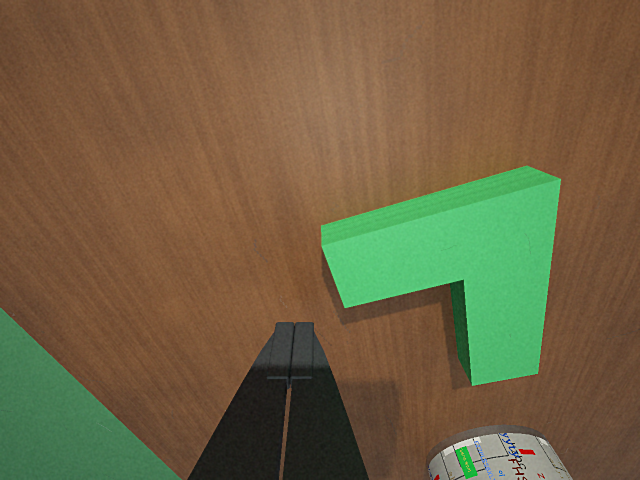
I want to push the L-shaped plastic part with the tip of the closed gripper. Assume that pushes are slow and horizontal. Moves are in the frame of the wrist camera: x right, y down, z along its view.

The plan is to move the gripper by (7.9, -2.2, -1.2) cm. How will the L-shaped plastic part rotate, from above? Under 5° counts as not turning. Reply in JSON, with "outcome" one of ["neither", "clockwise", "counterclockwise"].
{"outcome": "neither"}

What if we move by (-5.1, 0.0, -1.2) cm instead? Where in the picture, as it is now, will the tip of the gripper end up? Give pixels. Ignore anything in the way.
(160, 337)
